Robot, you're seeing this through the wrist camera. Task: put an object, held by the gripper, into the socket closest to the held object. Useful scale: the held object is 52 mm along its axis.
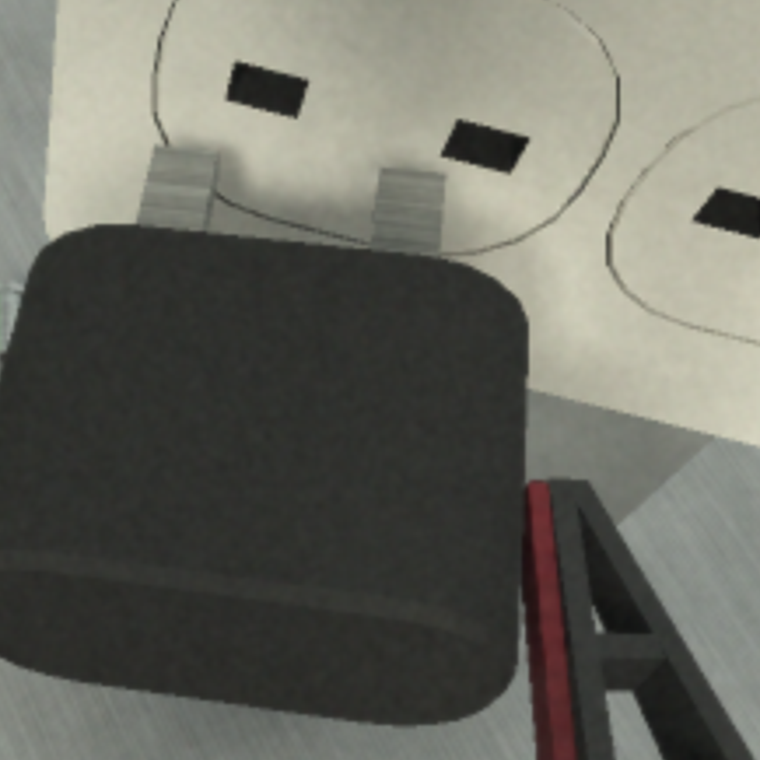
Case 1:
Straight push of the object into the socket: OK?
No. Roll the object 10.4° clockwise, as seen from its back end. Move the object 6.6 mm right and 3.4 mm toward the camera. Then push it straight in.

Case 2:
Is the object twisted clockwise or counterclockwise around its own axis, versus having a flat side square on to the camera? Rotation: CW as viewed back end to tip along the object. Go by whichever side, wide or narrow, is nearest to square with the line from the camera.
counterclockwise
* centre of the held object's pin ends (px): (298, 170)
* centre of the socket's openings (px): (376, 118)
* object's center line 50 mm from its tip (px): (224, 631)
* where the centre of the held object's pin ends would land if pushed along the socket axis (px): (305, 134)
